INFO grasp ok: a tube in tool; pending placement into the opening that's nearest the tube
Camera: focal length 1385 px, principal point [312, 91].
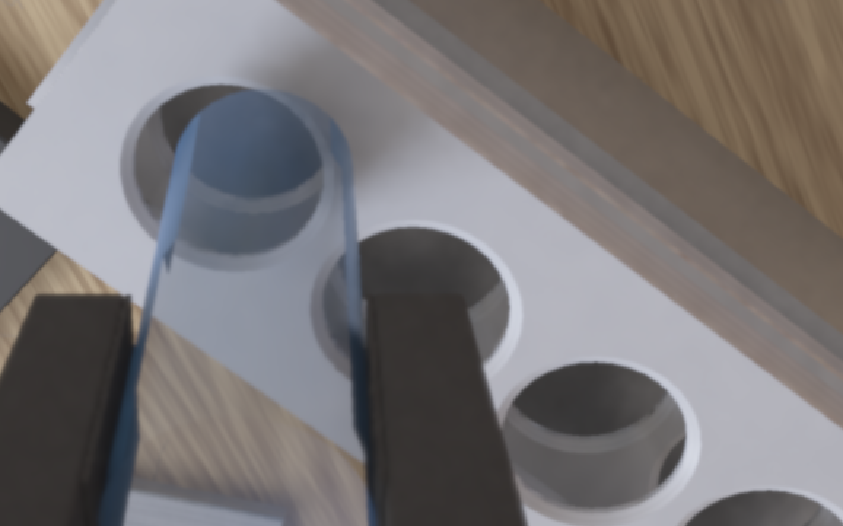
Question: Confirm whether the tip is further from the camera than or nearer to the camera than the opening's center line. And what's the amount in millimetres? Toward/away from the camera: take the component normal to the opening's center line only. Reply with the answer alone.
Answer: 5.5 mm nearer
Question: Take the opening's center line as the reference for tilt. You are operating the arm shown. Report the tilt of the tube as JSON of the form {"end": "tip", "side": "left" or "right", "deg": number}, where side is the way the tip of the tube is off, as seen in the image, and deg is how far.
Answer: {"end": "tip", "side": "left", "deg": 6}
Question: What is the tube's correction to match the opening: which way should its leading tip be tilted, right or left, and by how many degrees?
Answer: Right, 6 degrees
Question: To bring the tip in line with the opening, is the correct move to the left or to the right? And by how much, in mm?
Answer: 4.4 mm left
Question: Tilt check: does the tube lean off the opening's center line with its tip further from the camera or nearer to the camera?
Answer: further
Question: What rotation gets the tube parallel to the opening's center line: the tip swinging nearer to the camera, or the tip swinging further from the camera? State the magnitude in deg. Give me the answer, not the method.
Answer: 2 degrees nearer
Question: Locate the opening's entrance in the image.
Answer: [226, 176]
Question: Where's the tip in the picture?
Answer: [264, 168]
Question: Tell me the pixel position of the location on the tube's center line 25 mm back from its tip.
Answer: [257, 262]
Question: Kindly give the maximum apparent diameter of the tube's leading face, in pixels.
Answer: 161
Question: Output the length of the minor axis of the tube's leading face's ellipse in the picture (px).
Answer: 144
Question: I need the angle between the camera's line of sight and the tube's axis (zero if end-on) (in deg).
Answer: 26
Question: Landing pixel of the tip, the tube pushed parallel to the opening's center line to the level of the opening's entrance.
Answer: [268, 154]
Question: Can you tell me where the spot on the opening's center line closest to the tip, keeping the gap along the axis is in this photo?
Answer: [220, 191]
